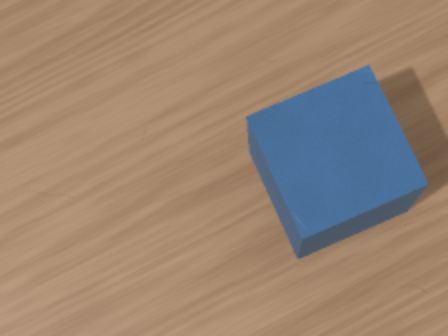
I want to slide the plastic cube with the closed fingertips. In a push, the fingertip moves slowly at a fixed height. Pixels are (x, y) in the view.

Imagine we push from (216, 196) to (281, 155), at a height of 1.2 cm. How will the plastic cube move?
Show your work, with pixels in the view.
In the view, it goes mostly right.
The center of mass is at (331, 166). Projected to the push's height, it's at (329, 173).
The push's line passes above the center of mass.
Pushing right, above the center of mass, turns it clockwise.
Answer: It slides, and turns clockwise by about 15° (seen from above).
